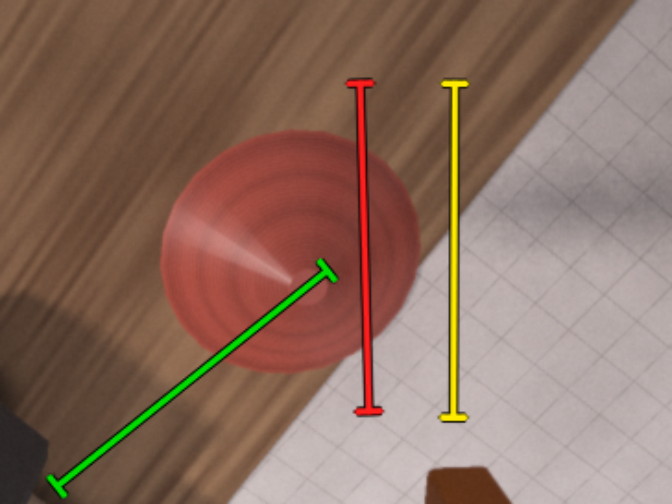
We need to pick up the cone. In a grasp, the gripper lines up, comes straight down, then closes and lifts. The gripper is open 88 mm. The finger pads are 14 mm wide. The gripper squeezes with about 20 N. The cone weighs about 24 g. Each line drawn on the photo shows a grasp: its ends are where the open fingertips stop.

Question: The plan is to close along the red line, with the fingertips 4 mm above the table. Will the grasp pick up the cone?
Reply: No.
